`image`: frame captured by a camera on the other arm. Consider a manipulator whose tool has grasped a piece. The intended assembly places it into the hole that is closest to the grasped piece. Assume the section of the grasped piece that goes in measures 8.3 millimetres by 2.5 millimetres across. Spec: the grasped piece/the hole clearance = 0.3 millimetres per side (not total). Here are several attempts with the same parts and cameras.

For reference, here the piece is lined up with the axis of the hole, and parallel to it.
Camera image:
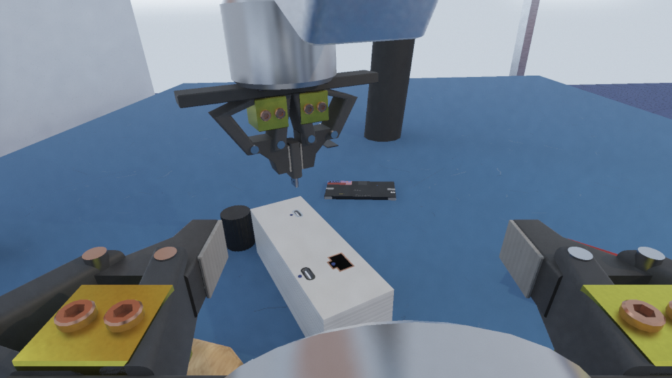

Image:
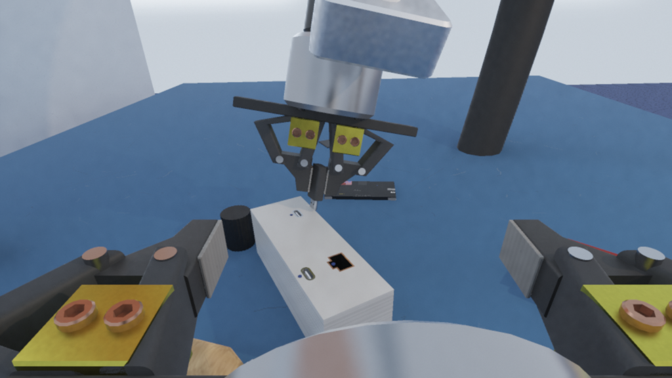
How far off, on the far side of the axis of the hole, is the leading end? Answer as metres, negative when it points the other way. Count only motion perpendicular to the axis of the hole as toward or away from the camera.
0.003
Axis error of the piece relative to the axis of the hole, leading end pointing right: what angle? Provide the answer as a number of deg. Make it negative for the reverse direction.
-12.6
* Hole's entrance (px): (297, 213)

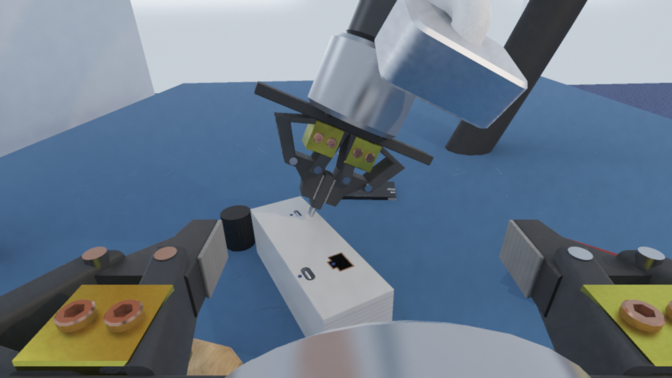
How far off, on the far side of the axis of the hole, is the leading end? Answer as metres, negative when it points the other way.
-0.009
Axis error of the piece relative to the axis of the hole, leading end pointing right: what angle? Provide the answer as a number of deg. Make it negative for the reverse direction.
-26.0
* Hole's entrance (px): (297, 213)

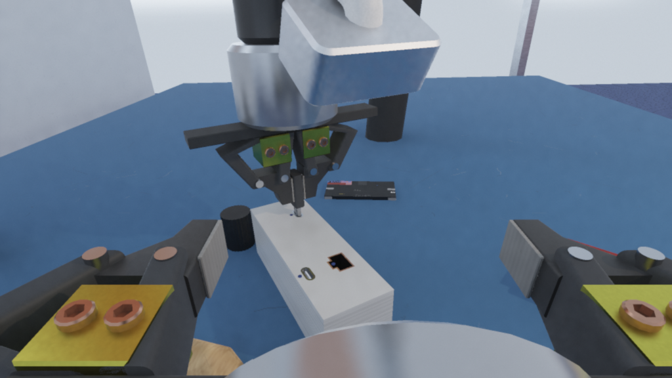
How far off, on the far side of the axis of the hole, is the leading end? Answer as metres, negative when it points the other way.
0.000
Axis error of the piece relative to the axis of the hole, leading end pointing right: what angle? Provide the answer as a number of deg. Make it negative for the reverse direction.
0.0
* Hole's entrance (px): (297, 213)

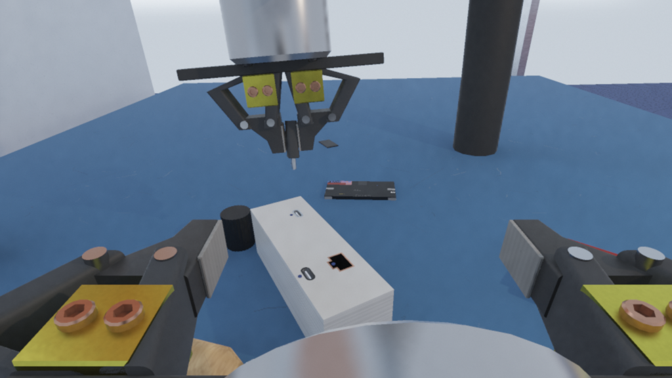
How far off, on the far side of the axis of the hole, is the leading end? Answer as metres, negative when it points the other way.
0.003
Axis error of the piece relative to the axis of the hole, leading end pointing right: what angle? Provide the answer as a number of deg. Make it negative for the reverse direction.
-1.1
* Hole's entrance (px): (297, 213)

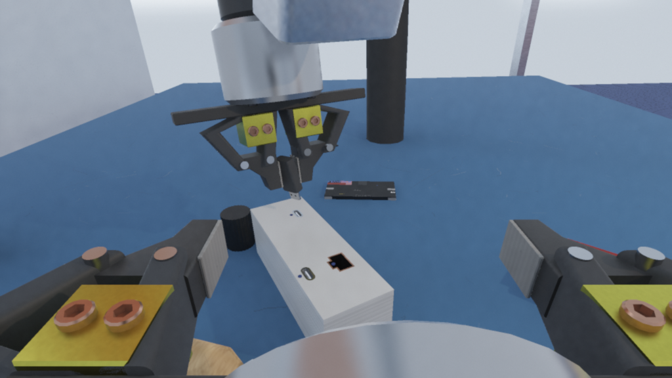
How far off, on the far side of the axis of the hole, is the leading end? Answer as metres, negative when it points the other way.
0.001
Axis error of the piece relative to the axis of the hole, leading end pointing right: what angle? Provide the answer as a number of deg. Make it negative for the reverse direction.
10.4
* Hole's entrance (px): (297, 213)

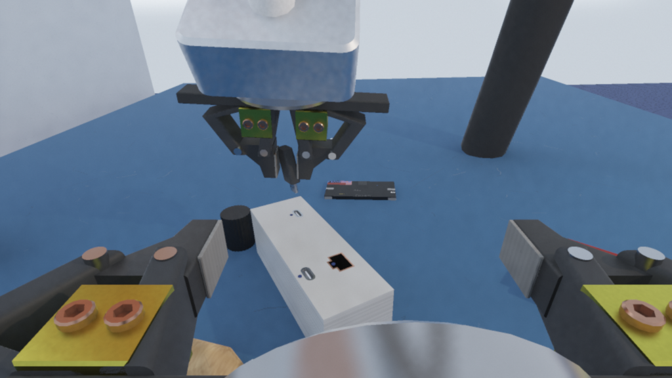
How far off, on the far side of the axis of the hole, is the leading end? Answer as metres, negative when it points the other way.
0.002
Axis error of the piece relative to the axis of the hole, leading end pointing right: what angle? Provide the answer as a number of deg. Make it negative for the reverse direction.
7.4
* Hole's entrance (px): (297, 213)

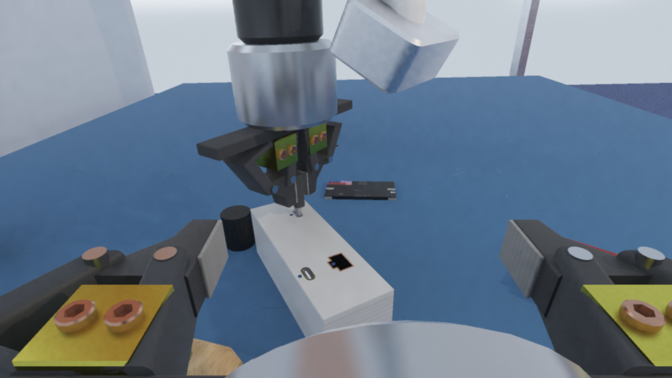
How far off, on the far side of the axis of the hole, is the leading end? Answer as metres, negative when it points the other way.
0.000
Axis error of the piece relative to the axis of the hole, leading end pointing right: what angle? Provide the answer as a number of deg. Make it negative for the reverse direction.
0.1
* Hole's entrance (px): (297, 213)
